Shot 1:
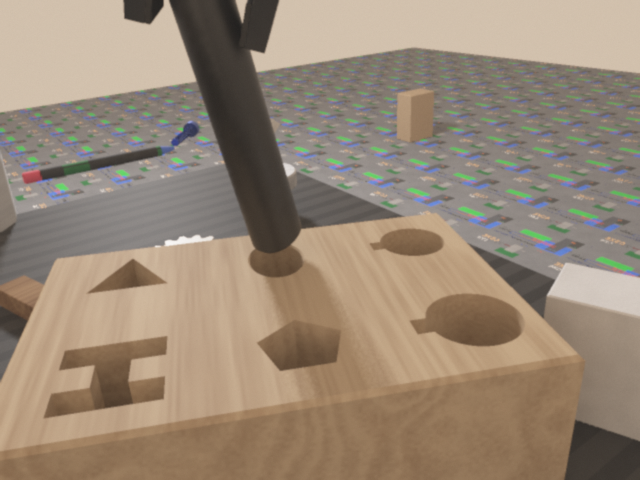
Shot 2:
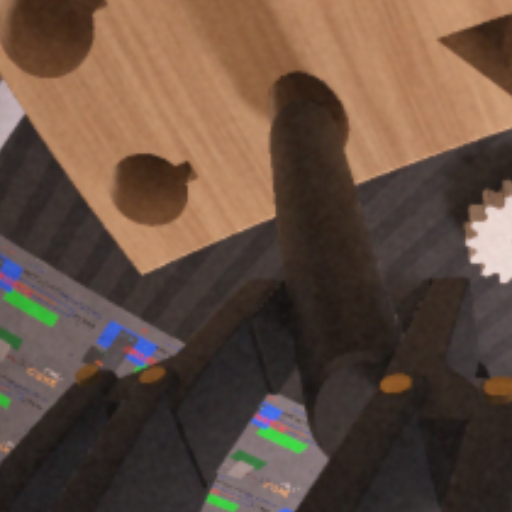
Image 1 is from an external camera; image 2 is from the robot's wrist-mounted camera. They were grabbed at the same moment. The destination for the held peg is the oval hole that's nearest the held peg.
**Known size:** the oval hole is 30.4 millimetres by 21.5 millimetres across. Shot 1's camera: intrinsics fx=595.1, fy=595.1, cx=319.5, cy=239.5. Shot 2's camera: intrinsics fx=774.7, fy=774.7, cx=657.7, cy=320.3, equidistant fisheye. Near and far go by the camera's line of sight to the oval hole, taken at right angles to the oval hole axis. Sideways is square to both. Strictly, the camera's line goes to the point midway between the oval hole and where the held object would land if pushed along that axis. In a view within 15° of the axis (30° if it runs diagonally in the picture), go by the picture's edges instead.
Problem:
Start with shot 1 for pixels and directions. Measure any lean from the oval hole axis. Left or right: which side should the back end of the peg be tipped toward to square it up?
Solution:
Right
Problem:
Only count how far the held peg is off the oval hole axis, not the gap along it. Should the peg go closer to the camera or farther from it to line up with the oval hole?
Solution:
Closer
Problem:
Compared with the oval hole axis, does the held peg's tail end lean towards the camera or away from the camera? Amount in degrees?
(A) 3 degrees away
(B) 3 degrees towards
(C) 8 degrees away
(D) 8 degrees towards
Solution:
B
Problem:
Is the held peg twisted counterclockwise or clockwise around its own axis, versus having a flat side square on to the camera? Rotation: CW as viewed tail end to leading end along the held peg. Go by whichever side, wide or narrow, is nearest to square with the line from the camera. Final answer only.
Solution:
Clockwise
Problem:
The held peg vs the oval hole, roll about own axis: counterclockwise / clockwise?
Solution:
Clockwise
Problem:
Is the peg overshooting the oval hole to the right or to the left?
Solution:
right
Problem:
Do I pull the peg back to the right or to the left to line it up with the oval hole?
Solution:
left
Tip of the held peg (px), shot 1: (277, 235)
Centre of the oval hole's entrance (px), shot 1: (276, 258)
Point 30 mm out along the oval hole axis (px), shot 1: (270, 189)
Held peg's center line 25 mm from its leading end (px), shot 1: (260, 180)
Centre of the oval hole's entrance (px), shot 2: (308, 118)
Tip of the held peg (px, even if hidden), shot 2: (305, 146)
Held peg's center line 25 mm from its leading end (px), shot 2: (313, 186)
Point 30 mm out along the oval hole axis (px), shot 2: (297, 175)
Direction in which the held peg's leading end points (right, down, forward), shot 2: [-0.45, -0.59, 0.67]
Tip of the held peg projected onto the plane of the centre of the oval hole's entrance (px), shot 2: (308, 131)
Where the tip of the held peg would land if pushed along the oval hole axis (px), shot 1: (278, 254)
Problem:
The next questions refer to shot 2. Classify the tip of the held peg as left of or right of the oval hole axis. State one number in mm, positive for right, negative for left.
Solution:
0.9
